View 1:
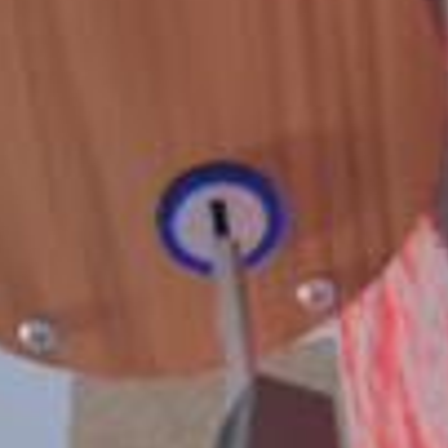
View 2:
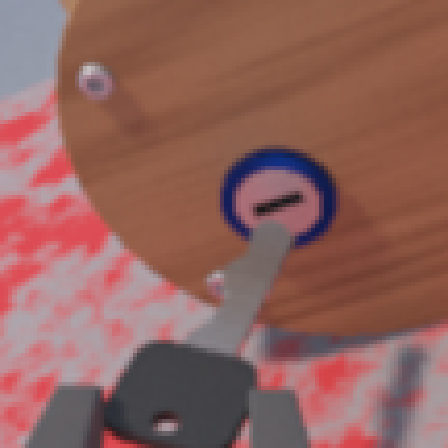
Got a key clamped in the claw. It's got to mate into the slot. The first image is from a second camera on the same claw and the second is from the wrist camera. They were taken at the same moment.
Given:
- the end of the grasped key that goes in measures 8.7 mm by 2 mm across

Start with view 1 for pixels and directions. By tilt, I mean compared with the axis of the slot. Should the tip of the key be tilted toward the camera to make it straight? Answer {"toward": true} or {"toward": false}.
{"toward": false}

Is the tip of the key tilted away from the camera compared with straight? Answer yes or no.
no

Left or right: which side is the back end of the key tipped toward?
Left

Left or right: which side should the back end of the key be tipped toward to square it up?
Right

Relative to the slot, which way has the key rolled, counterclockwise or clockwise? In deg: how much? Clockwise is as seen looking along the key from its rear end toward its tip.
Clockwise, 26 degrees

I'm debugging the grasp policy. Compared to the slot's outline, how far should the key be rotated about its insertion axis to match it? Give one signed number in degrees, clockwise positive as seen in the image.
-26°
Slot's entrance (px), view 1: (220, 223)
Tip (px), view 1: (223, 244)
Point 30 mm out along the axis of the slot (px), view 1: (244, 331)
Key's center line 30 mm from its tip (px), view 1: (242, 392)
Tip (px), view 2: (274, 224)
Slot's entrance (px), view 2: (277, 204)
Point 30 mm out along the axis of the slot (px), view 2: (261, 317)
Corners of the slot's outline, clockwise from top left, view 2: (250, 206), (299, 190), (306, 201), (257, 218)
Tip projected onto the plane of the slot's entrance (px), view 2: (277, 202)
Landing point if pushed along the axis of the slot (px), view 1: (218, 223)
